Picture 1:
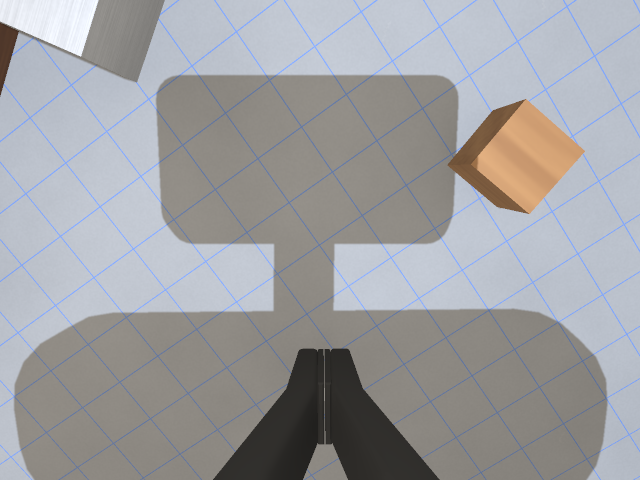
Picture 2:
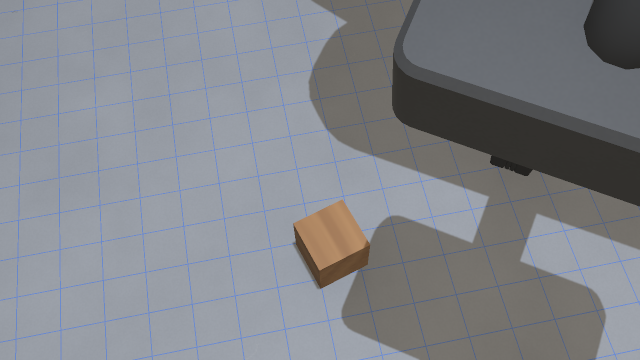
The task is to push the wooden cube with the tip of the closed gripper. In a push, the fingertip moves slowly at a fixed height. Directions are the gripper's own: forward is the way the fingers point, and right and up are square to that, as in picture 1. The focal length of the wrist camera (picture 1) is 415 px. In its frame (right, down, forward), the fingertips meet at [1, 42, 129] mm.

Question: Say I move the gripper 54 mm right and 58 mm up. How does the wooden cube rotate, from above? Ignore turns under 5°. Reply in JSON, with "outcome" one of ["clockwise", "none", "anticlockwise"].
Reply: {"outcome": "anticlockwise"}
